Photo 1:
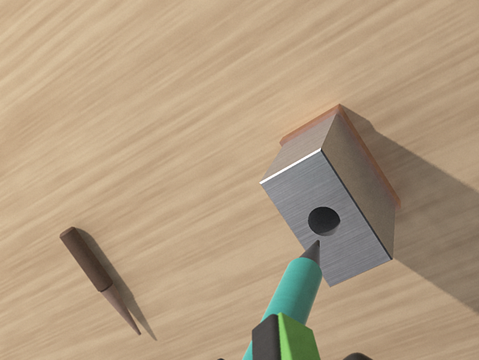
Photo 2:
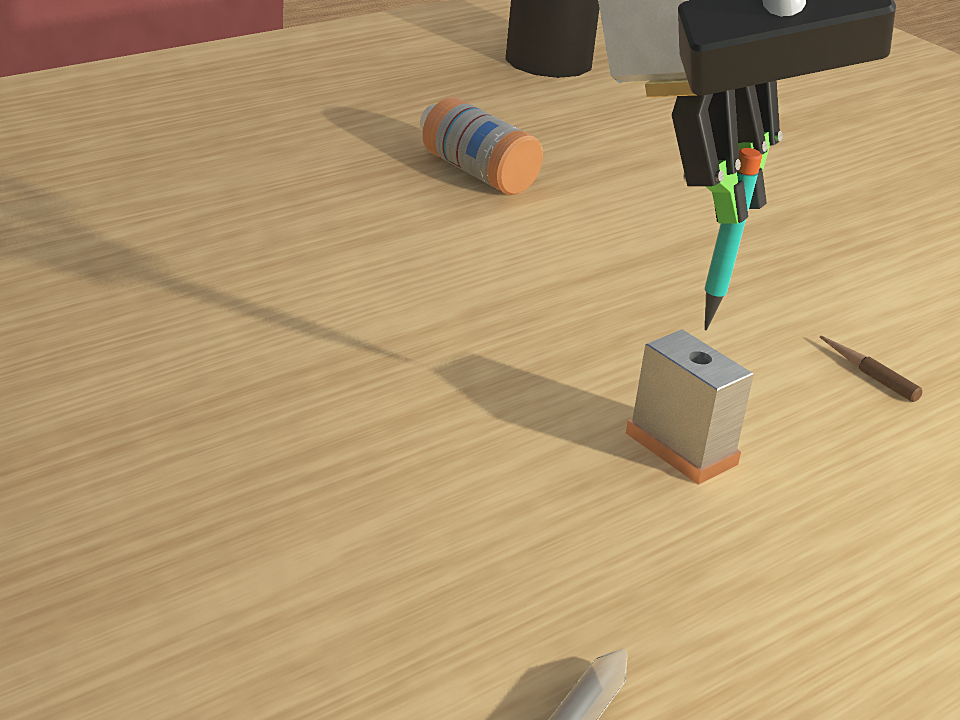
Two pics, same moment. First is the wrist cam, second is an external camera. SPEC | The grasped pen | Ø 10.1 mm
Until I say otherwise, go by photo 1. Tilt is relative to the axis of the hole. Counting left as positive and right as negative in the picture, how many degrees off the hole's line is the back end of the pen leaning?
3°
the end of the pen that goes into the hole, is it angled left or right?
right
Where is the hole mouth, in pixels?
[324, 221]
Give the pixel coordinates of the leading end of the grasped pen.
[318, 241]
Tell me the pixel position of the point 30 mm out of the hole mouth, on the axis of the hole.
[310, 265]
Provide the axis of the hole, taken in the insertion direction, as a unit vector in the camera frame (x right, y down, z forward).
[0.26, -0.36, 0.90]
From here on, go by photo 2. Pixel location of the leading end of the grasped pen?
[705, 330]
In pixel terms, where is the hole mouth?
[700, 357]
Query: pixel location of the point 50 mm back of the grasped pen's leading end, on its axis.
[730, 232]
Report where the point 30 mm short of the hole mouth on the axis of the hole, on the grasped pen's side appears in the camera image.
[711, 301]
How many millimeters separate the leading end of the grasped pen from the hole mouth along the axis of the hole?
15.2 mm
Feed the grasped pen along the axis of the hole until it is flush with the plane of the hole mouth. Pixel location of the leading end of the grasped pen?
[700, 358]
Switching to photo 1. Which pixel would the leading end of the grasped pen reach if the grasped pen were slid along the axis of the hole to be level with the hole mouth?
[324, 220]
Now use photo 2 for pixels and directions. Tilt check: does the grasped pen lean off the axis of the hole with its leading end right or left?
Left
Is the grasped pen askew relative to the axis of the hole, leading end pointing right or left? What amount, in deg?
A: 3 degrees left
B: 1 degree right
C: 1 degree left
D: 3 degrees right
A
